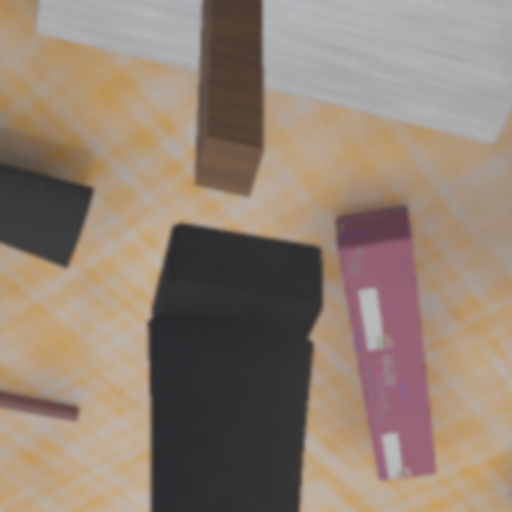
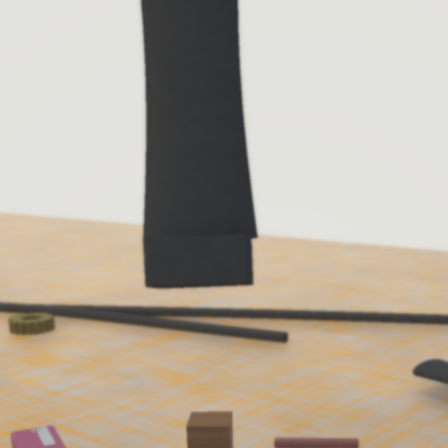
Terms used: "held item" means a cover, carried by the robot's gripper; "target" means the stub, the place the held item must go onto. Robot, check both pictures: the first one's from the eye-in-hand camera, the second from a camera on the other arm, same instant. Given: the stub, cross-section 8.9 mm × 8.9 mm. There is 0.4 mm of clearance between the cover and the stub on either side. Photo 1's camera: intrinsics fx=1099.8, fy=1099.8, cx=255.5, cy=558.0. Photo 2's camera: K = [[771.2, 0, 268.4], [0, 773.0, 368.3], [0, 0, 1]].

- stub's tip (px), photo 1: [228, 167]
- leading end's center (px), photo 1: [233, 279]
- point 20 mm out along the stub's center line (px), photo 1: [227, 255]
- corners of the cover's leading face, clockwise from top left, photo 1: [173, 219], [325, 245], [286, 330], [150, 310]
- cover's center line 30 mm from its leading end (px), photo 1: [227, 477]
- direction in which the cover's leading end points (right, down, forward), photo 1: [0.02, -0.92, 0.38]
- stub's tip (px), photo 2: [209, 418]
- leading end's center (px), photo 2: [202, 286]
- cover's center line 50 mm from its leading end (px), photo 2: [190, 22]
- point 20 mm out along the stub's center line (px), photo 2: [206, 326]
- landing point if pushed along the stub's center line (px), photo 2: [207, 424]
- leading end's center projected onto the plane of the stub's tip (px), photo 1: [235, 147]
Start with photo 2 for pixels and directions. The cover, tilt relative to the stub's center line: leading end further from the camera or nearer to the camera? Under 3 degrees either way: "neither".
nearer
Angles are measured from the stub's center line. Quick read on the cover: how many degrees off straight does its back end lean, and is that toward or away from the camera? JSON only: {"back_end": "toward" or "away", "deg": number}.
{"back_end": "away", "deg": 11.8}
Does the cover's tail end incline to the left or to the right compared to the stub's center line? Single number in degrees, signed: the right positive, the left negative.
-0.4
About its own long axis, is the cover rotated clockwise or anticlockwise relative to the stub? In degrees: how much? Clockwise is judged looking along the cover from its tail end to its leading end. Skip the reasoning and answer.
anticlockwise, 1.5 degrees
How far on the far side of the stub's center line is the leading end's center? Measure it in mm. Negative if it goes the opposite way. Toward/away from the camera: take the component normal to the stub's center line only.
-3.7
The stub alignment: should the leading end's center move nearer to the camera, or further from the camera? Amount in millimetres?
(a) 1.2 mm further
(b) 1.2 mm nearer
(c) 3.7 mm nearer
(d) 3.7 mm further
d
